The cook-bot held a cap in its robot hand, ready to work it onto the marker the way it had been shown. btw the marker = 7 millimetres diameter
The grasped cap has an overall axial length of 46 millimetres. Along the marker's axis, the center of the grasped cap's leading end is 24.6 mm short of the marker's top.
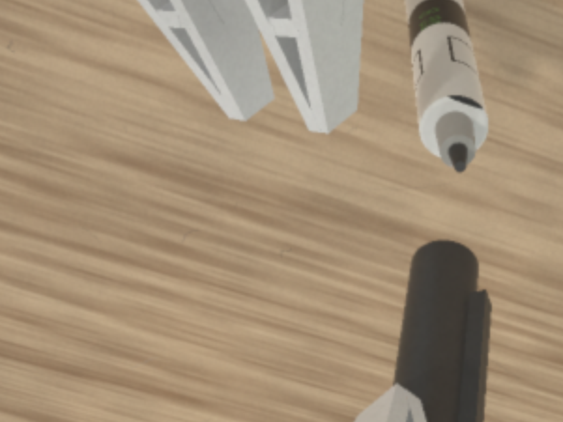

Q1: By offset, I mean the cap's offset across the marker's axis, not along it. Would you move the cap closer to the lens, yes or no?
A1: Yes

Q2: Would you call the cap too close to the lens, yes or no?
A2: No

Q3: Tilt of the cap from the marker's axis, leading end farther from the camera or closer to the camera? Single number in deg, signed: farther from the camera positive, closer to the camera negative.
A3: -5

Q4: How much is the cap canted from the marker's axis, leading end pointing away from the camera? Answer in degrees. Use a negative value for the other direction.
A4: -5

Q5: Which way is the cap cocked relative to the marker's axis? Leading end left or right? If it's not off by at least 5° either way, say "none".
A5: Right

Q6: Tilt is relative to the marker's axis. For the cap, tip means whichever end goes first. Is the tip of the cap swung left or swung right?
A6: It's swung right.

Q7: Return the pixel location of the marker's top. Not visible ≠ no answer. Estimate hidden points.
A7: [460, 167]

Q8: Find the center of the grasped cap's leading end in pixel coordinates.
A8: [444, 266]

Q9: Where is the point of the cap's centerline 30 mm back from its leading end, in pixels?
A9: [429, 401]

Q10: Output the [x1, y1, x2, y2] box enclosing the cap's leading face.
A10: [410, 238, 479, 292]

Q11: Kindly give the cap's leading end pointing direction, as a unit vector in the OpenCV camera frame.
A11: [0.13, -0.72, 0.68]

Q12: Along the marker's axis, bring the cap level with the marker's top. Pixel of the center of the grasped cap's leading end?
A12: [435, 188]

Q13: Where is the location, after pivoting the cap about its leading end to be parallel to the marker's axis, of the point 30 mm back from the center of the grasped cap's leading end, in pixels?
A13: [459, 384]
